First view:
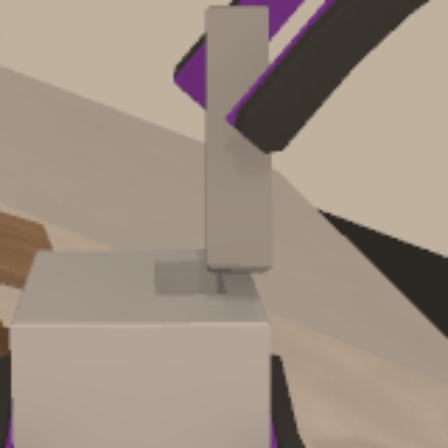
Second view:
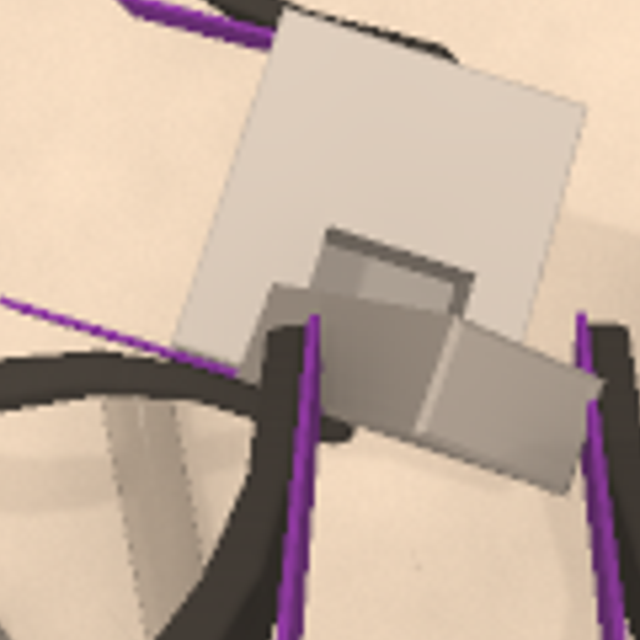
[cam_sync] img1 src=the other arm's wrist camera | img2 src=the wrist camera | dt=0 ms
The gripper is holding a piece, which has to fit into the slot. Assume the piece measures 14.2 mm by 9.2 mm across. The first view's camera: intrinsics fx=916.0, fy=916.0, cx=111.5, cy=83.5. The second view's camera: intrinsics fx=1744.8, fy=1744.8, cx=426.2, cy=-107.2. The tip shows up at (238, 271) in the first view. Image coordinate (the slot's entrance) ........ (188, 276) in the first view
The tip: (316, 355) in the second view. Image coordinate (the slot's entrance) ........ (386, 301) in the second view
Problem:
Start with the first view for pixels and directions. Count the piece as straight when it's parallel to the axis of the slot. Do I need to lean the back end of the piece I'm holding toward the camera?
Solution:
Yes.

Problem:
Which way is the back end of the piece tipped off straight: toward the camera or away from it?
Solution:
The back end is tipped away from the camera.

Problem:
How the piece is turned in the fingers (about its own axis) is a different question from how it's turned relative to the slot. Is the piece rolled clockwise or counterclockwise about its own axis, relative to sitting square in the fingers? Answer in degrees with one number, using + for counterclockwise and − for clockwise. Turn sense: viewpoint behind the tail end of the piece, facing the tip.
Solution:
-23

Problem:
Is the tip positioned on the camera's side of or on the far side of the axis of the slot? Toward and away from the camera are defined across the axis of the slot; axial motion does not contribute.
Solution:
Camera's side
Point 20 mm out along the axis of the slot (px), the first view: (187, 149)
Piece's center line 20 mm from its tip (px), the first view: (236, 137)
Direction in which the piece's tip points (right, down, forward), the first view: [-0.02, 0.97, -0.23]
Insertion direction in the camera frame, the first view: [0.01, 0.99, 0.13]
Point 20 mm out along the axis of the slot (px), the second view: (409, 286)
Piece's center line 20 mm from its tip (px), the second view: (406, 379)
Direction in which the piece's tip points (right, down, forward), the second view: [-0.44, 0.13, 0.89]
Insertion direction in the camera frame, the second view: [-0.12, 0.29, 0.95]
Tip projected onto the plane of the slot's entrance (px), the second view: (314, 356)
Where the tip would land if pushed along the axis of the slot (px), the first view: (238, 288)

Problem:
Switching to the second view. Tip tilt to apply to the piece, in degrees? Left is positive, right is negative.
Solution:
-19°
